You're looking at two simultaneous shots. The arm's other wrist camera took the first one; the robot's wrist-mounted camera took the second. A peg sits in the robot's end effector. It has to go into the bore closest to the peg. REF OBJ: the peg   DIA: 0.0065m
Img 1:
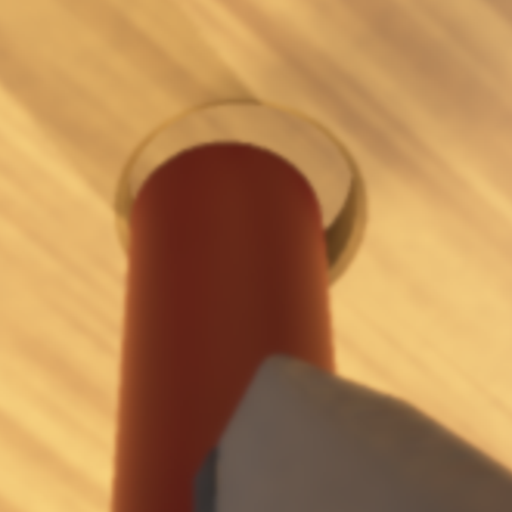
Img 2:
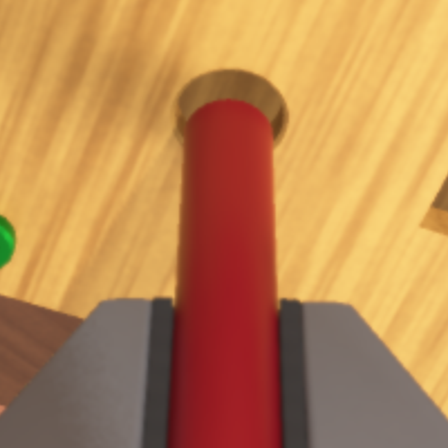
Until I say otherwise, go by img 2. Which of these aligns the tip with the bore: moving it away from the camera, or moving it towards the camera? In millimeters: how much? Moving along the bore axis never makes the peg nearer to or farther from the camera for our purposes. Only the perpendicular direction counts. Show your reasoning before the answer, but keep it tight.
Img 2: tip at (228, 136), bore at (229, 118)
Img 1: tip at (226, 226), bore at (240, 212)
Let g be the gap along the axis, d the offset away from img 2's camera, and s the offset to the right in img 2
s ≈ -0.1 mm
In img 2 it looks 1.3 mm out along the axis: 0.56 g + 0.83 d = 1.3
In img 1 it looks 0.5 mm out along the axis: 0.49 g - 0.37 d + 0.79 s = 0.5
Solving: g = 1.6 mm, d = 0.5 mm
=> 0.5 mm towards
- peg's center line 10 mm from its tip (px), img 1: (228, 394)
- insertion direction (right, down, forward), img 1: [0.00, -0.48, 0.88]
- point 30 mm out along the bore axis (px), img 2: (226, 410)
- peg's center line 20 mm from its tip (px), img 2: (226, 318)
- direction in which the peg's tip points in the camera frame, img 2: [0.02, -0.50, 0.86]
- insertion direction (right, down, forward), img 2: [0.02, -0.51, 0.86]
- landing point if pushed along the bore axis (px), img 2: (228, 124)
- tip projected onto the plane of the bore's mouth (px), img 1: (226, 204)
